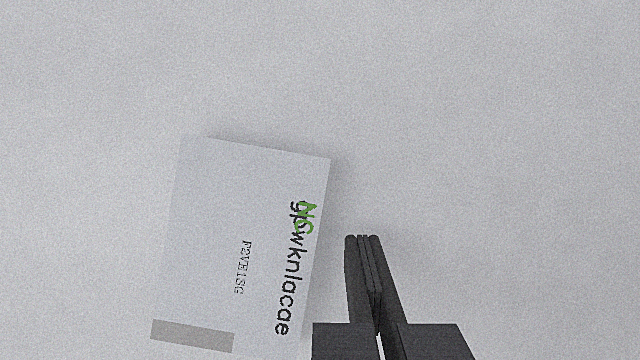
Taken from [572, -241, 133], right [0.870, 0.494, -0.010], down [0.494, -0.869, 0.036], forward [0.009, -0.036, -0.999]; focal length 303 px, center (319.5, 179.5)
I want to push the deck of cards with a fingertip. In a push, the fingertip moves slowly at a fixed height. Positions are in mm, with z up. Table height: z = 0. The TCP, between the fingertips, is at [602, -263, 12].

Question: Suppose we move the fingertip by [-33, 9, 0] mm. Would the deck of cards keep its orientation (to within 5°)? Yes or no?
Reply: No
